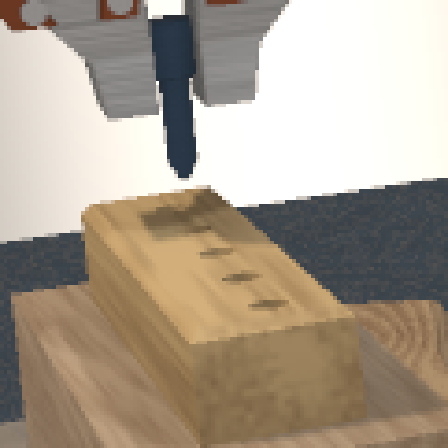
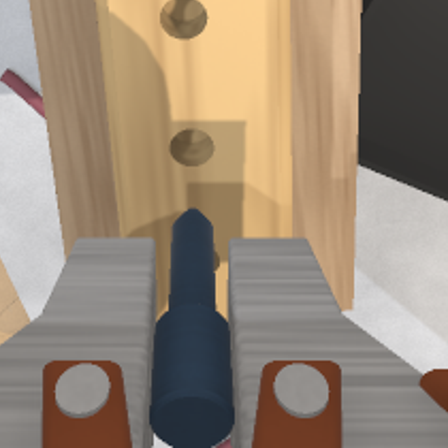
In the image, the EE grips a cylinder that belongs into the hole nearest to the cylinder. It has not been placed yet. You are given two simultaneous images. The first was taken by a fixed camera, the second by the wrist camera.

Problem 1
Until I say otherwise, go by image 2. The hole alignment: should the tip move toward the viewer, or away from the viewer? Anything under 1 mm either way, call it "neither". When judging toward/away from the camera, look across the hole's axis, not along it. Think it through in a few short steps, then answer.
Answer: Image 2: tip at (192, 213), hole at (191, 147)
Image 1: tip at (184, 178), hole at (193, 229)
Let g be the gap along the axis, d the offset away from image 2's camera, and s the offset to the right in image 2
s ≈ 0.1 mm
In image 2 it looks 8.4 mm out along the axis: 0.58 g + 0.81 d = 8.4
In image 1 it looks 9.3 mm out along the axis: 0.98 g + 0.21 d - 0.03 s = 9.3
Solving: g = 8.6 mm, d = 4.2 mm
Answer: Toward
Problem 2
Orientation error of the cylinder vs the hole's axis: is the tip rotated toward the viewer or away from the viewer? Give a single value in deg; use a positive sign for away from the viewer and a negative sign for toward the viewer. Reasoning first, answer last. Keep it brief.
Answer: If it were straight, the cylinder would be seen about 40° from end-on
It's seen about 40° from end-on
Its tail end leans 40 - 40 = 0°
Answer: 0
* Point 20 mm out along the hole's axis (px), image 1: (181, 119)
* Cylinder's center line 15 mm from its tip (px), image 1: (175, 95)
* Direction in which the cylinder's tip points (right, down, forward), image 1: [0.10, 0.99, 0.08]
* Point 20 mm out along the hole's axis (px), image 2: (191, 251)
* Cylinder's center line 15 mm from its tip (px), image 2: (192, 304)
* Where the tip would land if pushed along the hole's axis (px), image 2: (192, 172)
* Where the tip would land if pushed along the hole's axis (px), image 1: (189, 225)
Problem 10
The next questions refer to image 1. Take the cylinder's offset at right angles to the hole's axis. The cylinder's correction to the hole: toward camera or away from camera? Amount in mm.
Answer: Toward camera, 4.1 mm.
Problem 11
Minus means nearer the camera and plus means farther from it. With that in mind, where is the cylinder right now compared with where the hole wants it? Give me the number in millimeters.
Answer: +4.1 mm
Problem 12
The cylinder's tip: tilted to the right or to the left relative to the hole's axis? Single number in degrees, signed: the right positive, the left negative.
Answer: 0
